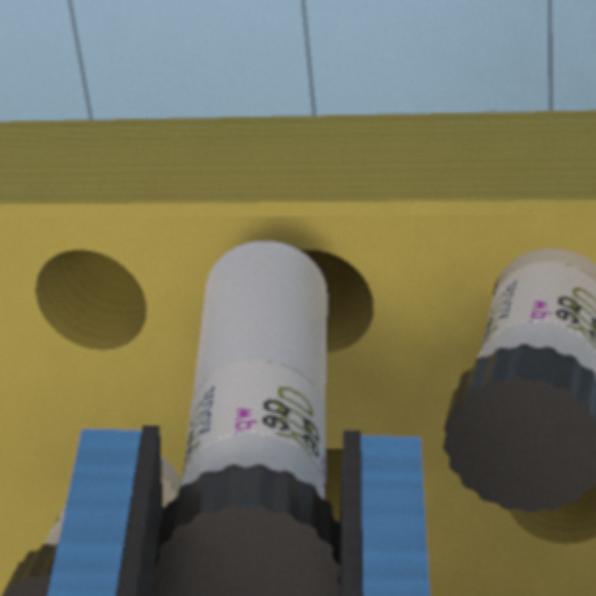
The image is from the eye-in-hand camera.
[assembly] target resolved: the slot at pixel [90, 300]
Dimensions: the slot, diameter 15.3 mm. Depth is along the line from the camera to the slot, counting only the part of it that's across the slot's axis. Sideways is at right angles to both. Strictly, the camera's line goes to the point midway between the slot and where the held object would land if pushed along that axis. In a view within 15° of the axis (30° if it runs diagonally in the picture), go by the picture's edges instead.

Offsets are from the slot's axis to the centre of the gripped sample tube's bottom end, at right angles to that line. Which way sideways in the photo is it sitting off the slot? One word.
right
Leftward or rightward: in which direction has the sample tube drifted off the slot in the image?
Rightward
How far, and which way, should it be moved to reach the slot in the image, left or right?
18.9 mm left
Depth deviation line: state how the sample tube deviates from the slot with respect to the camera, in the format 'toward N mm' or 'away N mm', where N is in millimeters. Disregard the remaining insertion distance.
toward 20.9 mm
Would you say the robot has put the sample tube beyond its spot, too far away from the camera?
No
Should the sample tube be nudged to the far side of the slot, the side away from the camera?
Yes
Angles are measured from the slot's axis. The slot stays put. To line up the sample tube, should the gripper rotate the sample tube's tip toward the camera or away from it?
Rotate the tip 6° toward the camera.
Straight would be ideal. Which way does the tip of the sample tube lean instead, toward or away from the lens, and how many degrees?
Away from the lens, 6°
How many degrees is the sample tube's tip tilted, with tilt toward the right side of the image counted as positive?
-10°
